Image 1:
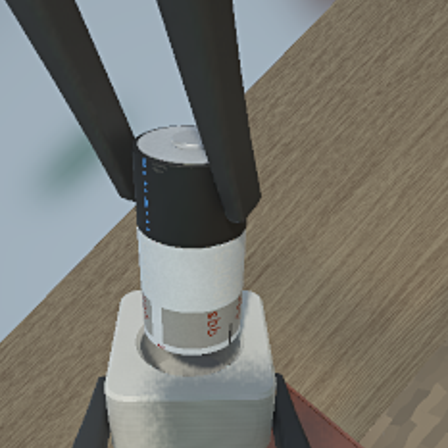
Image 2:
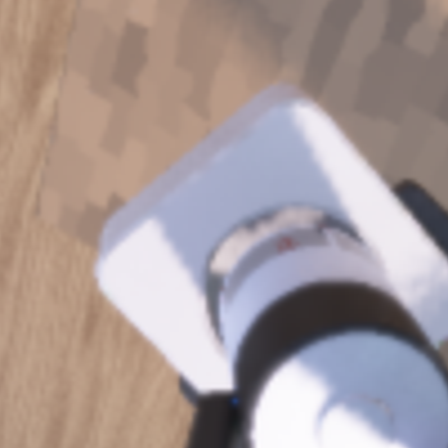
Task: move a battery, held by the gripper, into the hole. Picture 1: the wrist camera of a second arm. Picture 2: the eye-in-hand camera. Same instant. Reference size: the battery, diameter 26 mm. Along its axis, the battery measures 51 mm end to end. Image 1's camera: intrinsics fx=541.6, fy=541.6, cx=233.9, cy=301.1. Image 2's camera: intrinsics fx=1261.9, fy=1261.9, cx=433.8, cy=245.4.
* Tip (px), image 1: (192, 324)
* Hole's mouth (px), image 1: (190, 339)
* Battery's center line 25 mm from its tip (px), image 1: (192, 243)
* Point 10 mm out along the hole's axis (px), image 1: (190, 310)
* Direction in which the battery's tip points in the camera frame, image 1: [-0.04, 0.81, 0.58]
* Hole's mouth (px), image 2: (295, 296)
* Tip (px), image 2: (305, 307)
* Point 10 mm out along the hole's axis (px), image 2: (302, 314)
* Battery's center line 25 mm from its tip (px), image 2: (326, 360)
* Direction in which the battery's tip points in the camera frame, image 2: [-0.21, -0.24, 0.95]
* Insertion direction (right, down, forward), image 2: [-0.21, -0.24, 0.95]
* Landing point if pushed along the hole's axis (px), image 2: (300, 297)
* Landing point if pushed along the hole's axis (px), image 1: (192, 340)

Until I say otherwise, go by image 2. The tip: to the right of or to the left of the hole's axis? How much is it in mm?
Right, 0.8 mm
